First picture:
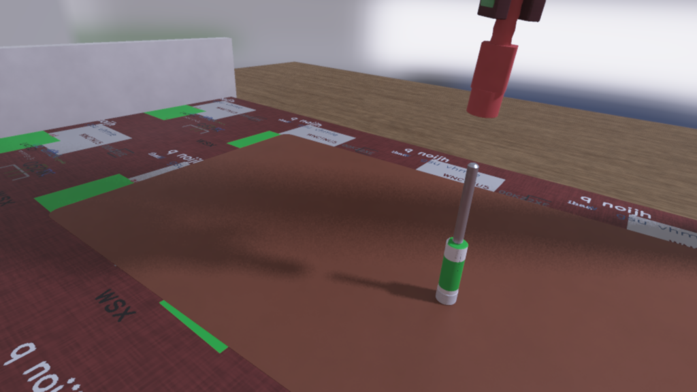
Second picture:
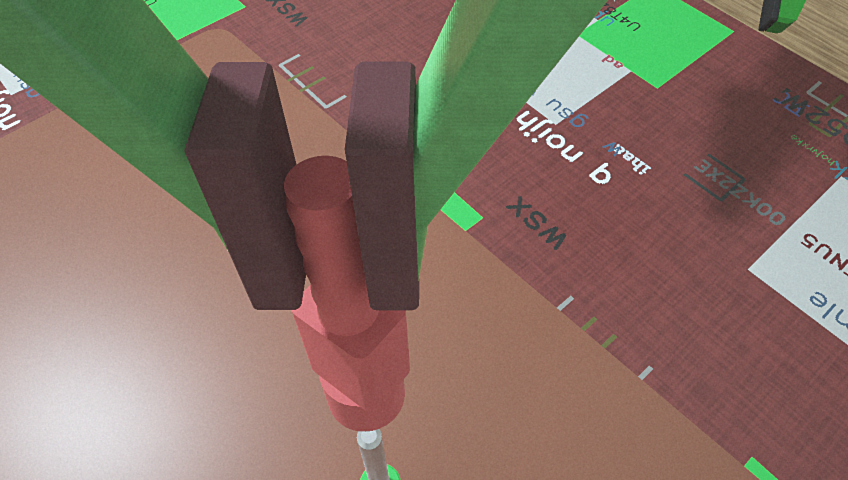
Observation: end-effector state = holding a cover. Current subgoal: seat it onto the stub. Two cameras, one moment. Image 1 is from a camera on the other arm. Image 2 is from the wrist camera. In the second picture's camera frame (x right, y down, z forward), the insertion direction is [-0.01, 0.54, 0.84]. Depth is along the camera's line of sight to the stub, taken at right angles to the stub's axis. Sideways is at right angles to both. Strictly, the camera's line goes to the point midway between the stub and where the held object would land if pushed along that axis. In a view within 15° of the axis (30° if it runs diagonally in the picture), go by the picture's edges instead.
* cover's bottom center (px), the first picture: [481, 113]
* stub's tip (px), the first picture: [473, 163]
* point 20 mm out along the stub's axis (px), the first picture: [481, 127]
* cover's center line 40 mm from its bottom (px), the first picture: [504, 28]
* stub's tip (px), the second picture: [368, 435]
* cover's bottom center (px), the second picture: [366, 394]
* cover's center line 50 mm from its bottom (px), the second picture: [334, 245]
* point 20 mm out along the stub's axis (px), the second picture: [362, 407]
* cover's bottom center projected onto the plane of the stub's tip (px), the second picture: [374, 435]
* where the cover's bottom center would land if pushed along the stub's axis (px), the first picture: [471, 163]
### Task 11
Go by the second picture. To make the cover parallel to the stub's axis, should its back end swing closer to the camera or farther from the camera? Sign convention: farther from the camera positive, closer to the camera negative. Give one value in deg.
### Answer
-4
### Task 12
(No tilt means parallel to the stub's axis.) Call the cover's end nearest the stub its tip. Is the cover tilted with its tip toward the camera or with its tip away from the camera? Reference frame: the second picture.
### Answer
It's tilted 4° with its tip toward the camera.
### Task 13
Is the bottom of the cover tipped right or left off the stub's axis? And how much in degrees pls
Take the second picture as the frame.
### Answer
0°
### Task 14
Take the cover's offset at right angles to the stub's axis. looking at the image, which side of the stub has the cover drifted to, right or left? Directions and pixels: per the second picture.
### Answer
right
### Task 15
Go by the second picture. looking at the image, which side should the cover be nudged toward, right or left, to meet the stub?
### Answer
left
